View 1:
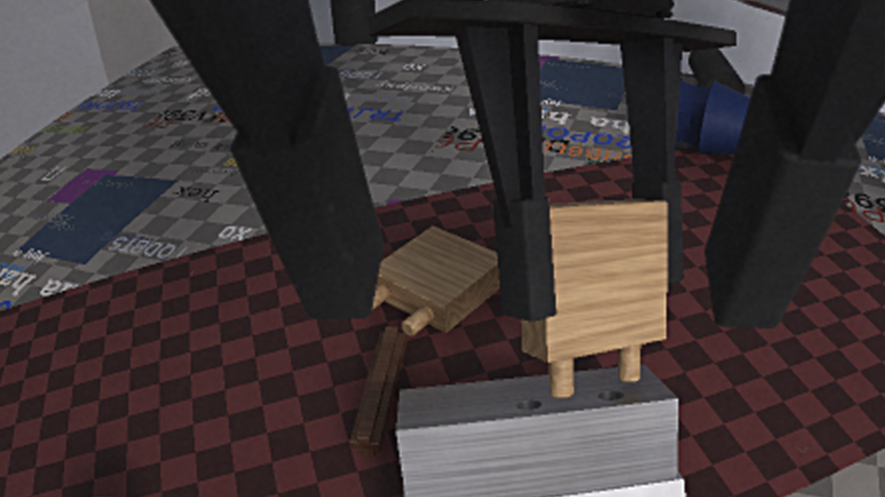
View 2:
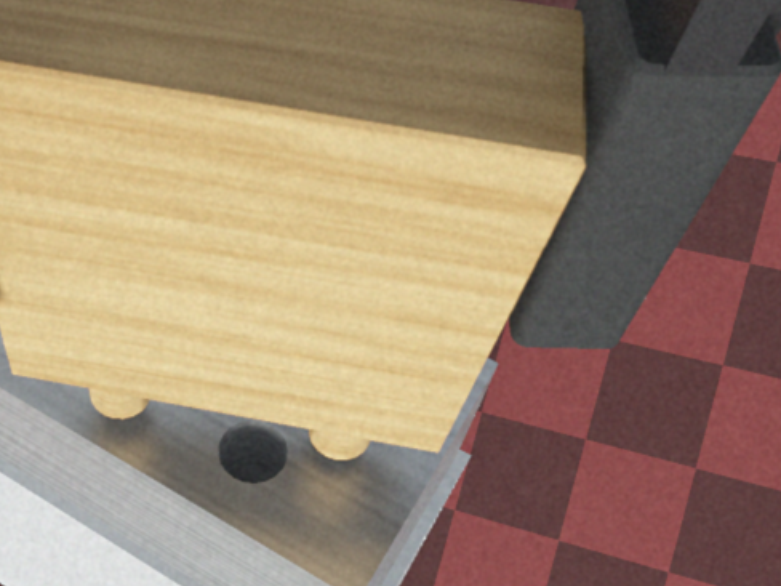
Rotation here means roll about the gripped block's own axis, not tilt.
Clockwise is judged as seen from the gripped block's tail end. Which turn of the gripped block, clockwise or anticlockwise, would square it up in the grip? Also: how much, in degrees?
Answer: Anticlockwise, 8.7 deg
